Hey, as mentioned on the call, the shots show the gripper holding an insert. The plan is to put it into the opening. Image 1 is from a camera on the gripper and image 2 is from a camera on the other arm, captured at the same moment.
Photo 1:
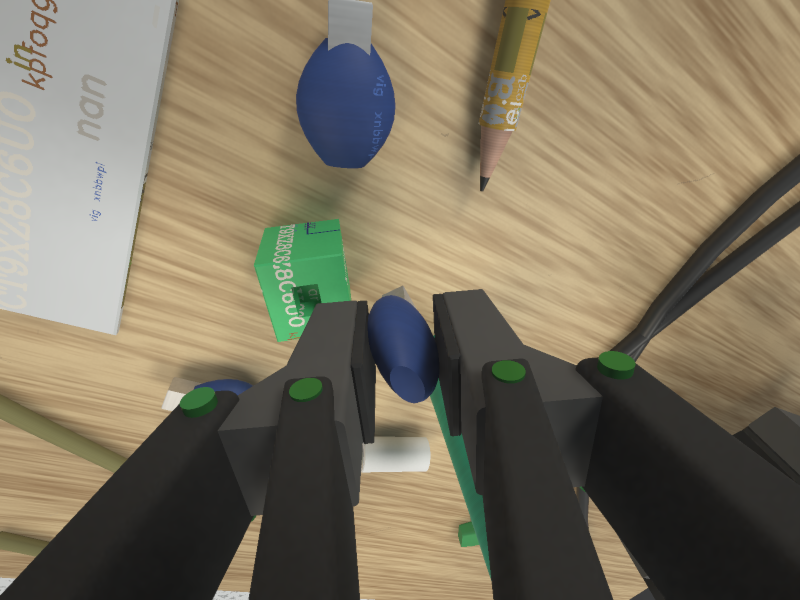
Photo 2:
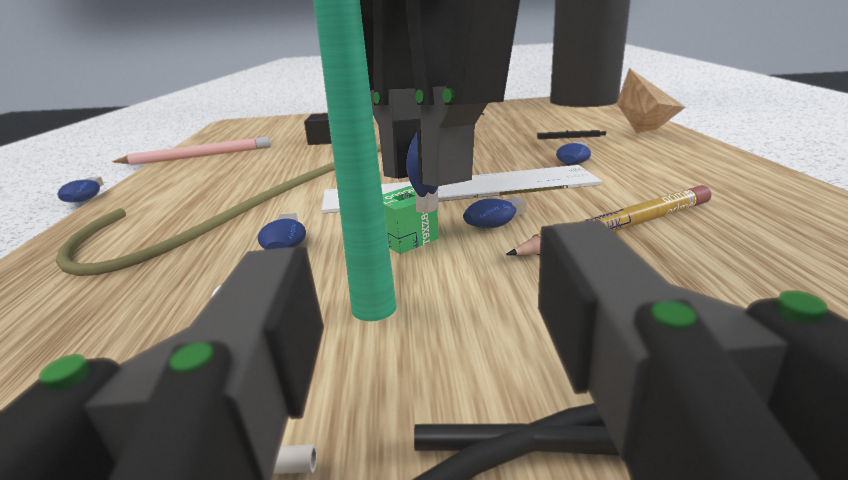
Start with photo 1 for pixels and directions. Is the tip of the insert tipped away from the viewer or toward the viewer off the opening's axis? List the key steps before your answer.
Tip at (400, 302)
30 mm back along its center line: (406, 377)
If it were straight, that would be at (425, 388)
The difference has a component of 12.1 px toward the viewer
At about 3.77 px/mm, that's 12.1 / 3.77 = 3.2 mm
Its tail end leans asin(3.2 / 30) = 6° that way, so its tip points away from the viewer
Final answer: Away
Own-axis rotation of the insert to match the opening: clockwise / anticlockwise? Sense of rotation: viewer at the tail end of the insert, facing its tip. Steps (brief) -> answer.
Across its tip, its midline runs from (390, 307) to (410, 298)
Matched to the opening, that would run from (389, 303) to (411, 301)
So it's rolled about 23° anticlockwise
Final answer: Clockwise
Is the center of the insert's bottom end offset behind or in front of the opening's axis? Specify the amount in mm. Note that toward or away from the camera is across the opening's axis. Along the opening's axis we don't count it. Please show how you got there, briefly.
Photo 1: tip at (400, 302), opening at (307, 301)
Photo 2: tip at (427, 210), opening at (403, 196)
Let g be the gap along the axis, d the offset away from photo 1's camera, and s the offset to the right in photo 1
s ≈ 22.7 mm
In photo 1 it looks -0.8 mm out along the axis: 0.54 g + 0.82 d - 0.17 s = -0.8
In photo 2 it looks -6.5 mm out along the axis: 0.94 g - 0.19 d - 0.3 s = -6.5
Solving: g = 1.0 mm, d = 3.1 mm
Final answer: 3.1 mm behind
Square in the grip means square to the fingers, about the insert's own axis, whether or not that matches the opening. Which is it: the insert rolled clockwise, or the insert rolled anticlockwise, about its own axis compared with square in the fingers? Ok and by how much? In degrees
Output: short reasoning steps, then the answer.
Across its tip, its midline runs from (390, 307) to (410, 298)
Square in the fingers, that would run from (389, 303) to (411, 301)
So it's rolled about 23° anticlockwise
Final answer: 23 degrees anticlockwise
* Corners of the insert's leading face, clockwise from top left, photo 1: (382, 294), (402, 285), (417, 310), (397, 319)
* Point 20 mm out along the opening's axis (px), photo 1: (305, 354)
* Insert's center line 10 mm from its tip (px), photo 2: (426, 186)
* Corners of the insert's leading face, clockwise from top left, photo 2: (416, 212), (426, 207), (438, 208), (428, 213)
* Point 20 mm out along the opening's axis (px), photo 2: (400, 154)
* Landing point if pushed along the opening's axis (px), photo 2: (427, 212)
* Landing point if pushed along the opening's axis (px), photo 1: (399, 300)
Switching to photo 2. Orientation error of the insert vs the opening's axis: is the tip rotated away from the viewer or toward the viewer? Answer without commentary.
Toward
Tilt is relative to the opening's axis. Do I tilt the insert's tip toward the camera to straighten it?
No.
